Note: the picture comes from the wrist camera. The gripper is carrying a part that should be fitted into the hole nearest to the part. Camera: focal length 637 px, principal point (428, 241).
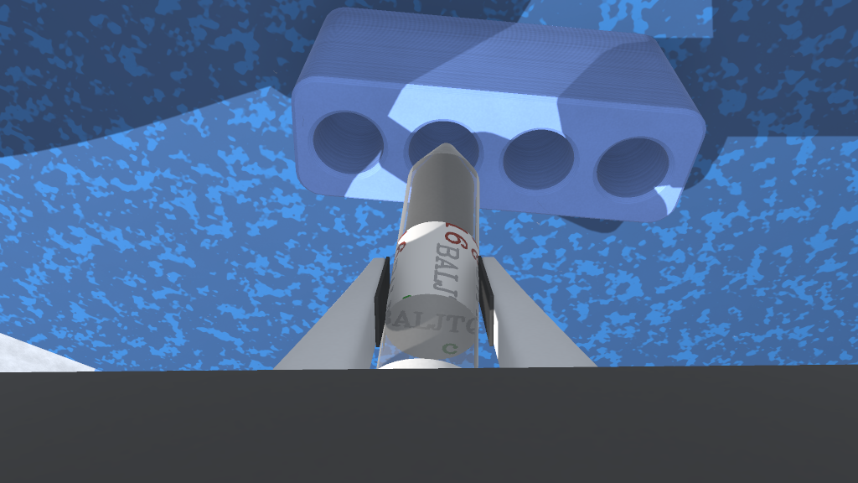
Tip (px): (446, 150)
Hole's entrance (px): (443, 155)
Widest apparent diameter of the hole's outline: 71 px
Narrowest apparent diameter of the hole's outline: 61 px
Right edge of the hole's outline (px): (479, 156)
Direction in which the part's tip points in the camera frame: [0.07, -0.63, 0.77]
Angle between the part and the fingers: 27°
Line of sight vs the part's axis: 31°
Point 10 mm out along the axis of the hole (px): (443, 170)
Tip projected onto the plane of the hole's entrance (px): (446, 147)
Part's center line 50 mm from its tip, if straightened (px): (443, 239)
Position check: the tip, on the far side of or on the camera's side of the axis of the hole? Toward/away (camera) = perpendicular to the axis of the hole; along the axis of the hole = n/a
Camera's side
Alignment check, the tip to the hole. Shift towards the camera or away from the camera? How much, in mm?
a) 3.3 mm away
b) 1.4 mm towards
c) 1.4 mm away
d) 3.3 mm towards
a
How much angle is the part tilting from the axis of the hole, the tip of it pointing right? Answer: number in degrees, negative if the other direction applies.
+2
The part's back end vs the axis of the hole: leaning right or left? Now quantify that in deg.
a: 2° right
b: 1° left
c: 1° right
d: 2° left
d
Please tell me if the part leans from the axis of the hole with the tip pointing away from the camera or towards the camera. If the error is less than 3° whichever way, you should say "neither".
neither
